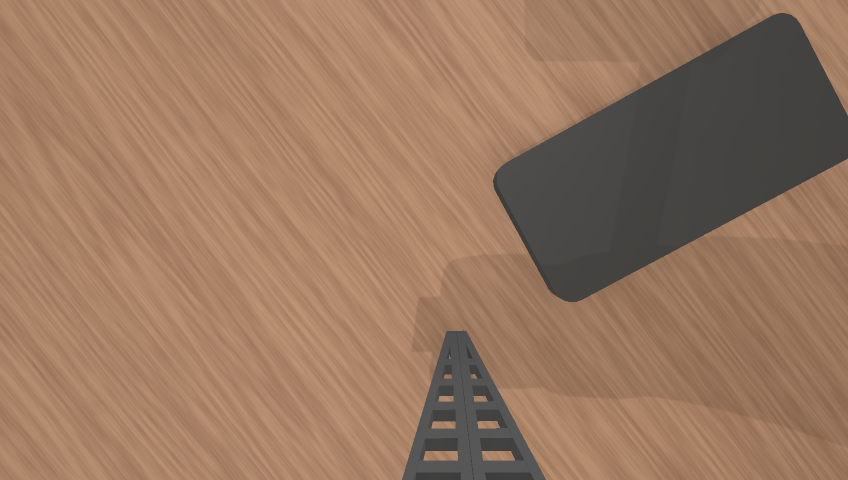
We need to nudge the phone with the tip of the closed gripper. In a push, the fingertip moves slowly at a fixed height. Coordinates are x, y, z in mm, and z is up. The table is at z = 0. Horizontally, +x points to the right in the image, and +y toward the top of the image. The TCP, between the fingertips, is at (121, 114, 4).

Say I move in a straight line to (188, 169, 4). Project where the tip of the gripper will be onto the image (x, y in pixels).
(614, 208)

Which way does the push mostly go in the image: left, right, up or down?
right

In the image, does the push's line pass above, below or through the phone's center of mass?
Through it

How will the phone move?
It slides along with almost no turn.
